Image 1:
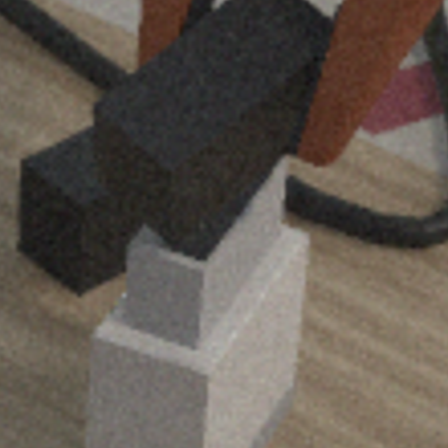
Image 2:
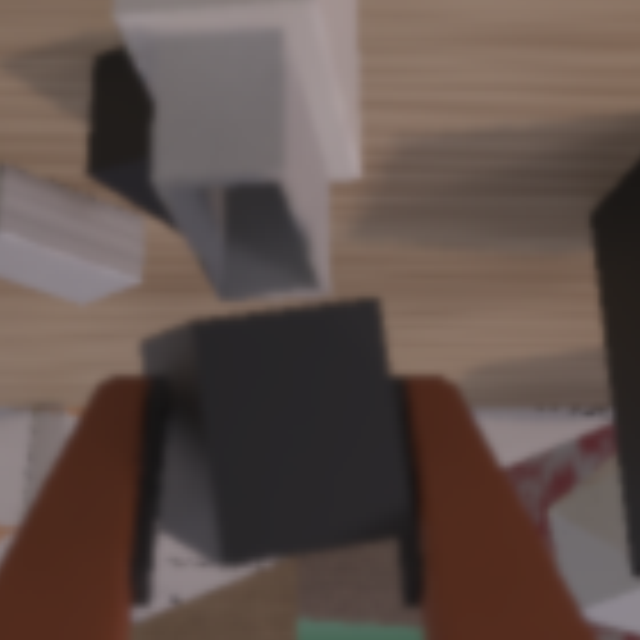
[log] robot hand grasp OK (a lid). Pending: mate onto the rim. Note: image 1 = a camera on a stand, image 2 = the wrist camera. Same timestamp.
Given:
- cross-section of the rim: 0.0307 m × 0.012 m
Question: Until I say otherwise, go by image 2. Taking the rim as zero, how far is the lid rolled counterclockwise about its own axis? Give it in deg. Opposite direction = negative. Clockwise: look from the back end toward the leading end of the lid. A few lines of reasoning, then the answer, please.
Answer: Across its leading end, its midline runs from (161, 330) to (327, 309)
Matched to the rim, that would run from (162, 331) to (330, 308)
So it's rolled about 21° clockwise
So: -21

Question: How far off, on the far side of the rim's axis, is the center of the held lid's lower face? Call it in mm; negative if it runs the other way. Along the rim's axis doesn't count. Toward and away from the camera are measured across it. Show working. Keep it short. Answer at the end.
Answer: Image 2: leading end at (245, 320), rim at (249, 243)
Image 1: leading end at (220, 146), rim at (209, 201)
Let g be the gap along the axis, d the offset away from image 2's camera, and s the offset to the right in image 2
s ≈ -0.3 mm
In image 2 it looks 7.2 mm out along the axis: 0.92 g + 0.39 d = 7.2
In image 1 it looks 8.1 mm out along the axis: 0.79 g - 0.51 d - 0.32 s = 8.1
Solving: g = 8.7 mm, d = -2.2 mm
So: -2.2

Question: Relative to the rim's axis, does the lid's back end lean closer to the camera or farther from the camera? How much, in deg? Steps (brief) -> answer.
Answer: If it were straight, the lid would be seen about 70° from end-on
It's seen about 88° from end-on
Its back end leans 88 - 70 = 18° farther from the camera, so its leading end points closer to the camera
So: 18 degrees farther

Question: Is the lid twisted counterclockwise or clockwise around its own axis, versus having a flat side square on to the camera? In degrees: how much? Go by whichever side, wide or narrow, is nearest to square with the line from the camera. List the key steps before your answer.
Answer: Across its leading end, its midline runs from (161, 330) to (327, 309)
Square to the camera, that would run from (160, 331) to (330, 308)
So it's rolled about 12° clockwise
So: 12 degrees clockwise

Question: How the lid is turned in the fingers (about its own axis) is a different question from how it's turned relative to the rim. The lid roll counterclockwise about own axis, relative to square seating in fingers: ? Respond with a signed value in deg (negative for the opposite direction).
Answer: -13

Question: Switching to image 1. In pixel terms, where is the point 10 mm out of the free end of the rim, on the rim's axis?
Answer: (214, 146)

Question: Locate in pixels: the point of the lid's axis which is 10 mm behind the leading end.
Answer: (220, 106)

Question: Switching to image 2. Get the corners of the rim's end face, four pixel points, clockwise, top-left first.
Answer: (151, 181), (285, 171), (330, 295), (220, 302)

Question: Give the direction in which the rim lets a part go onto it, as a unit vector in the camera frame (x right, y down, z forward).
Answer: [0.00, -0.88, 0.47]

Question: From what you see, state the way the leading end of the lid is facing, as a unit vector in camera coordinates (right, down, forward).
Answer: [-0.13, -0.98, 0.17]

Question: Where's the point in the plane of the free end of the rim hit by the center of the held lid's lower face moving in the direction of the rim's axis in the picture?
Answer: (246, 234)

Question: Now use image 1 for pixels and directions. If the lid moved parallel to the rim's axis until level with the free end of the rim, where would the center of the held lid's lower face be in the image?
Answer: (216, 193)
